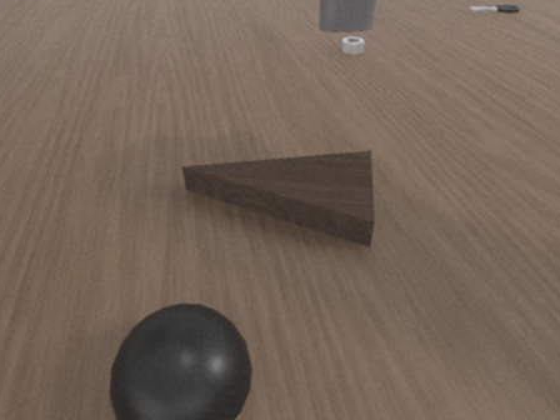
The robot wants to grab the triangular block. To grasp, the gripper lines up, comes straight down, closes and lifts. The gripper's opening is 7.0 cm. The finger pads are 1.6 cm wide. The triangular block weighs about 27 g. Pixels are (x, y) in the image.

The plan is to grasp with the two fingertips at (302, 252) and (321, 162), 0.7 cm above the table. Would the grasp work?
Yes
